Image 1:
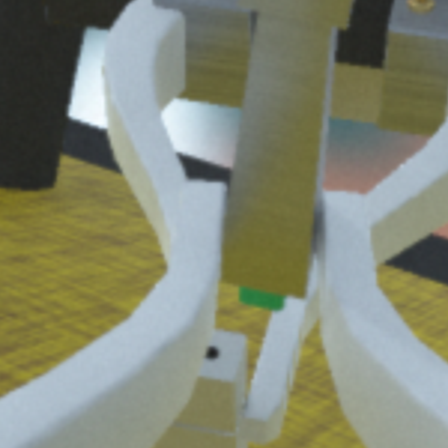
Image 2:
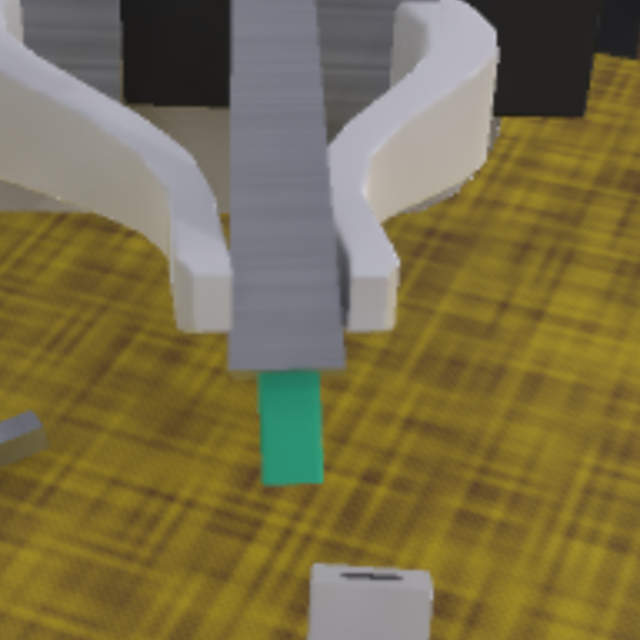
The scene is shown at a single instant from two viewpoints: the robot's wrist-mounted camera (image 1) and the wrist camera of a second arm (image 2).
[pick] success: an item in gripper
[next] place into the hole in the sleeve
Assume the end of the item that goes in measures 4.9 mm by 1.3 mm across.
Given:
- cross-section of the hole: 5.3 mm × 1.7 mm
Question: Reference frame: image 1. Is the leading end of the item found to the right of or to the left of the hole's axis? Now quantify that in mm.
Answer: 7 mm right

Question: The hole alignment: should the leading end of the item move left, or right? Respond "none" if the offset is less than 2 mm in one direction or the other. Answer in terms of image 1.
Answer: Left

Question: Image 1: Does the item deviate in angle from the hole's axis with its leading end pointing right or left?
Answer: Left

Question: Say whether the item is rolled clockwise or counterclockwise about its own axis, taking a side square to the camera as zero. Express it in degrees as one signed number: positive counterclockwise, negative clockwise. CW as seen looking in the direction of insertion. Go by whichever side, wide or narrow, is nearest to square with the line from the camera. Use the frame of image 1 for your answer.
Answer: -6.0

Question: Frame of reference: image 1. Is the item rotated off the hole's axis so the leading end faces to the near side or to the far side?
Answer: Far side

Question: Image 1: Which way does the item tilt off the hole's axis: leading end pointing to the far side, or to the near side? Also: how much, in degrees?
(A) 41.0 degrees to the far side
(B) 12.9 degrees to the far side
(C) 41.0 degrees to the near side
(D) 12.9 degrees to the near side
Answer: B

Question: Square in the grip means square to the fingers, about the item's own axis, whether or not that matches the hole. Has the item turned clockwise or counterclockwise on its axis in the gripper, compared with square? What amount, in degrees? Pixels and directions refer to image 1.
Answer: 9.5 degrees clockwise

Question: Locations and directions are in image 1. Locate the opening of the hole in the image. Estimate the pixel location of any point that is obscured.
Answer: (195, 350)

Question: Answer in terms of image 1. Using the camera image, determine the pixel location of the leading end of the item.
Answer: (261, 302)

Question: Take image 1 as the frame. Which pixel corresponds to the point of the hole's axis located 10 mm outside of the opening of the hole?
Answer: (192, 290)

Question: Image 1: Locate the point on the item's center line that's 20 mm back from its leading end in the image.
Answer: (274, 202)

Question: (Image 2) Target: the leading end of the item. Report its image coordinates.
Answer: (292, 484)

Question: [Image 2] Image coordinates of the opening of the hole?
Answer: (371, 576)

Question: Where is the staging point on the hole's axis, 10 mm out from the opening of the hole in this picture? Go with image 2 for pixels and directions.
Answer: (380, 456)

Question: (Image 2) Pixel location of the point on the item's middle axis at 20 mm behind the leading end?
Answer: (283, 225)

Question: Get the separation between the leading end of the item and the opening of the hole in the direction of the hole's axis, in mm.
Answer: 8

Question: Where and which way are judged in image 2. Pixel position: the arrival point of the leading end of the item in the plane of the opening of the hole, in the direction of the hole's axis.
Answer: (287, 576)

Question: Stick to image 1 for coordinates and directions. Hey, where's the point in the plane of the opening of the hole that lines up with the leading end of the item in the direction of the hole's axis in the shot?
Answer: (261, 347)
